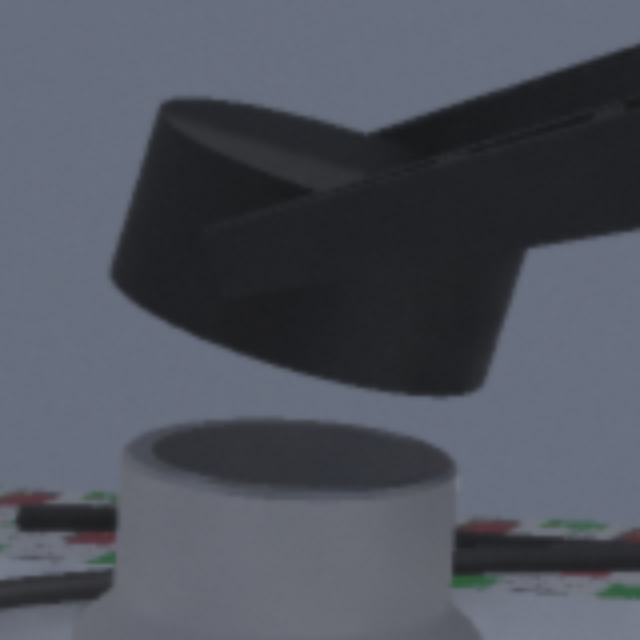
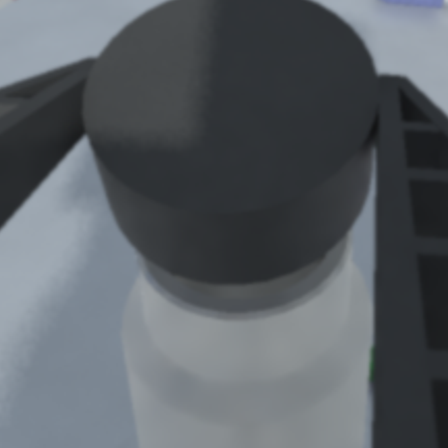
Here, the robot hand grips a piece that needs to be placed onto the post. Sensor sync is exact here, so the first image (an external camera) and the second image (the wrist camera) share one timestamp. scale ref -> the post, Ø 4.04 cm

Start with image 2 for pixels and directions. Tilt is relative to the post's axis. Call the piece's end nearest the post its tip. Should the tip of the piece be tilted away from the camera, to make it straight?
No
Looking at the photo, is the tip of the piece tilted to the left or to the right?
To the right.
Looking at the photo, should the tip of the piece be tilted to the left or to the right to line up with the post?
To the left.
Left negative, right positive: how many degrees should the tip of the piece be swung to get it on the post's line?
-2°
